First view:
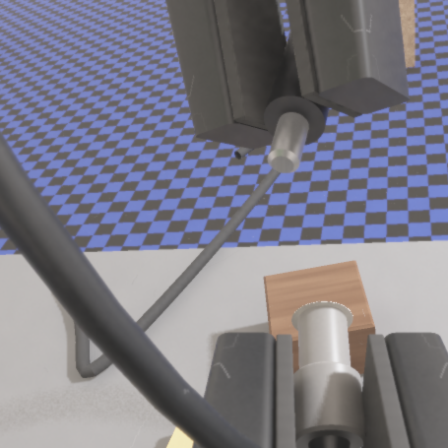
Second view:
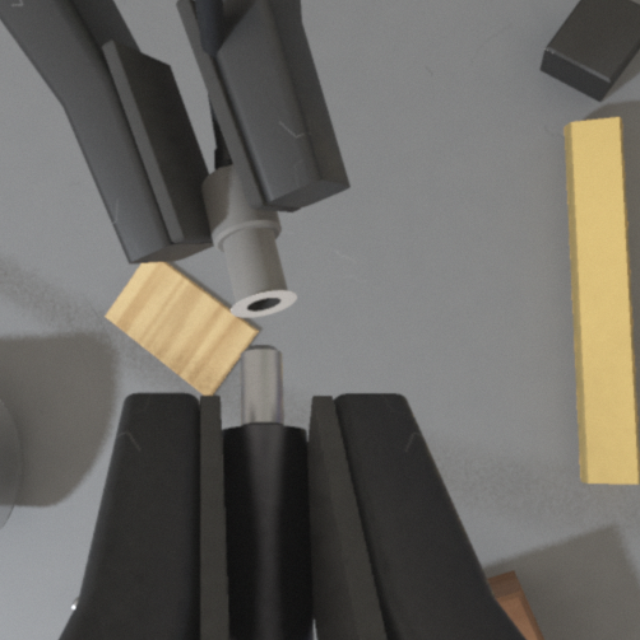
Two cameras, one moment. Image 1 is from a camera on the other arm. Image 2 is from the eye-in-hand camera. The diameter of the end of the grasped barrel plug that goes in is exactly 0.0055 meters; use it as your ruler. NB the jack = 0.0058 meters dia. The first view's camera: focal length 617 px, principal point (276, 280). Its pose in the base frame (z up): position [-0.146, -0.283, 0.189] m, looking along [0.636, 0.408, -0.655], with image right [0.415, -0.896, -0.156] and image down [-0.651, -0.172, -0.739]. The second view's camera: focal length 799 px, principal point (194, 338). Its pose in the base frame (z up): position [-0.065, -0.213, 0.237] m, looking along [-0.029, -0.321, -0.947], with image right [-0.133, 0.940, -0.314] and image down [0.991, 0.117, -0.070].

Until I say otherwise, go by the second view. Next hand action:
Swing the grasped barrel plug's back end 12° to the right, pivoting on its tip. Shift the grasped barrel plug 2 mm to the right and 25 mm away from the viewer. Then guide it straight in.

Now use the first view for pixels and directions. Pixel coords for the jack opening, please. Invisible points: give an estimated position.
(322, 319)

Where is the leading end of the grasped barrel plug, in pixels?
(282, 164)

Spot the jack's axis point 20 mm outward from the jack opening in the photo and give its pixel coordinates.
(317, 238)

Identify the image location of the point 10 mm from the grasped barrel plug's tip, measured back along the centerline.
(293, 125)

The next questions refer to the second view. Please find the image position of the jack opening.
(263, 304)

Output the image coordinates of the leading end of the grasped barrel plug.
(261, 348)

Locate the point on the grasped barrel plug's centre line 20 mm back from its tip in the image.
(264, 503)

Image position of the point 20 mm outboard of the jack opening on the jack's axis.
(291, 420)

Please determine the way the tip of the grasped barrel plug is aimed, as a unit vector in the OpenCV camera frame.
[0.00, -0.96, 0.27]

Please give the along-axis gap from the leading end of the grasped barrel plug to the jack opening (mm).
15

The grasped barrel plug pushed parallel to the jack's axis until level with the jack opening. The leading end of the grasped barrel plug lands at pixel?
(237, 247)

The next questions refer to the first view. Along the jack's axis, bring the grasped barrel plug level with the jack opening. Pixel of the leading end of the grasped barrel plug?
(283, 229)
